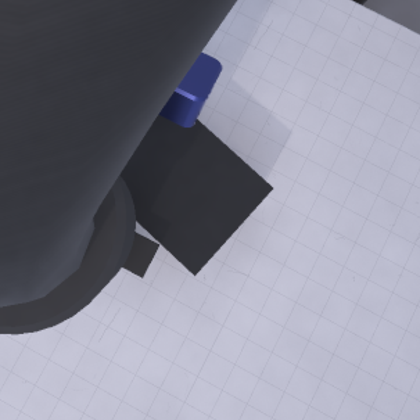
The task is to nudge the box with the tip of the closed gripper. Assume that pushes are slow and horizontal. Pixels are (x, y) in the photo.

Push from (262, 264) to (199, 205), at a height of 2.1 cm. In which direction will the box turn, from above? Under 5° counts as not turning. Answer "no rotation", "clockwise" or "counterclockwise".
no rotation
